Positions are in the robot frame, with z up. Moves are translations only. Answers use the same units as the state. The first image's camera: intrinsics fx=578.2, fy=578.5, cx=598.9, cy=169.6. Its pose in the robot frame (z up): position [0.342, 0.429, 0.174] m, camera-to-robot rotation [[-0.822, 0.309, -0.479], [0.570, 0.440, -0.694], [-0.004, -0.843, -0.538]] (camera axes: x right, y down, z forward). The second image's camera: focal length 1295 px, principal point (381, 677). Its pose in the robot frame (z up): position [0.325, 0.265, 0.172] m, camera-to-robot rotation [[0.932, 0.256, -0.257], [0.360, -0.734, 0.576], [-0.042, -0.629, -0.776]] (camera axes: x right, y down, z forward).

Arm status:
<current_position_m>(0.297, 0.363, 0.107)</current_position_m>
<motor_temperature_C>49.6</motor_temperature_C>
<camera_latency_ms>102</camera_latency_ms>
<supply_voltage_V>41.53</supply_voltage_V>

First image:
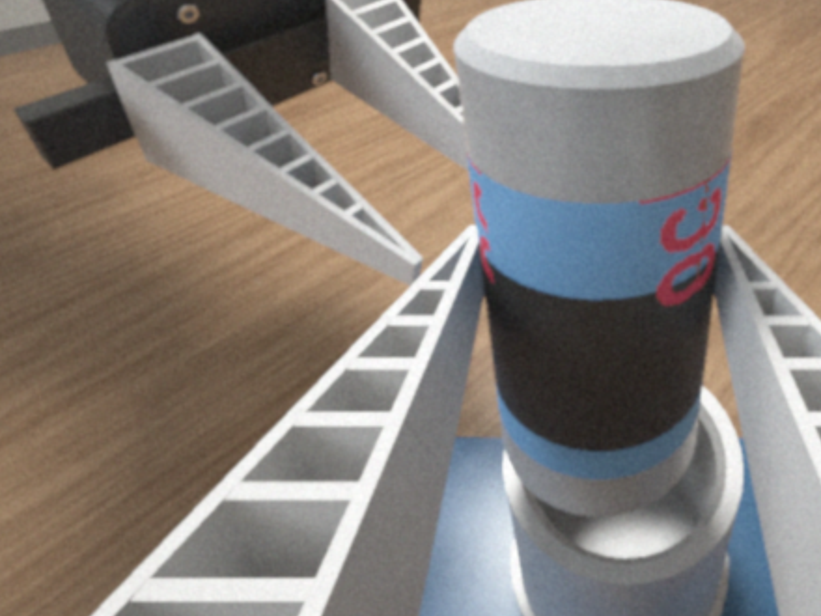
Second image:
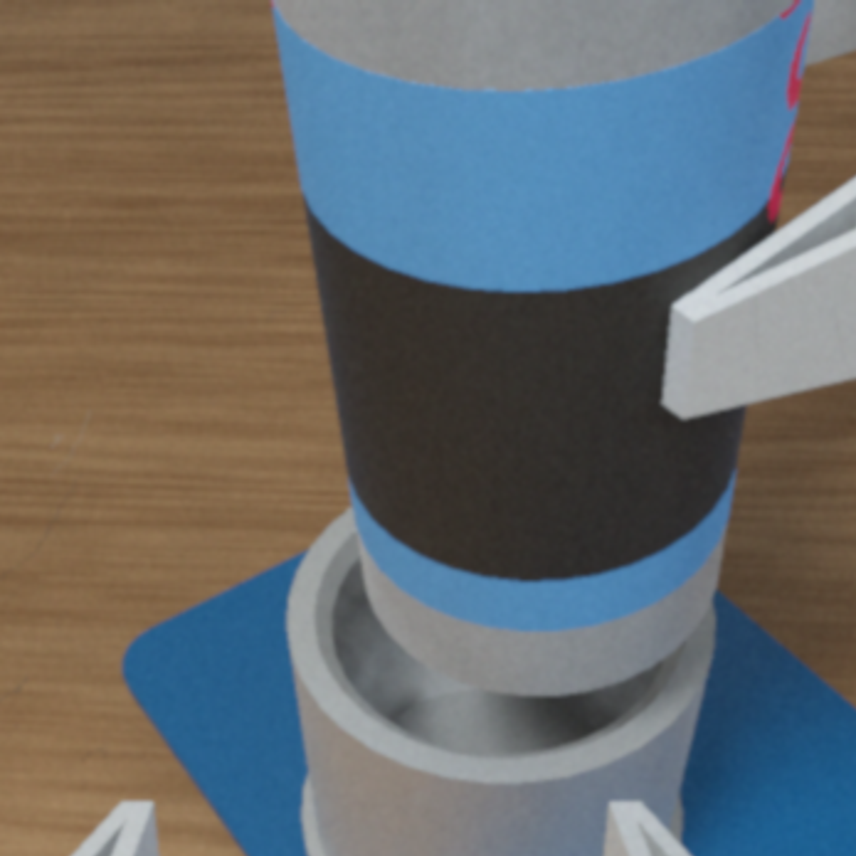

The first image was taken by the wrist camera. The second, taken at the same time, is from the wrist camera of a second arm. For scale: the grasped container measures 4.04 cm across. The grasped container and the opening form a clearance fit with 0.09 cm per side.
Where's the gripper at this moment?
(0.297, 0.363, 0.107)

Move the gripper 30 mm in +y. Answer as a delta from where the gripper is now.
(0.000, 0.030, 0.000)
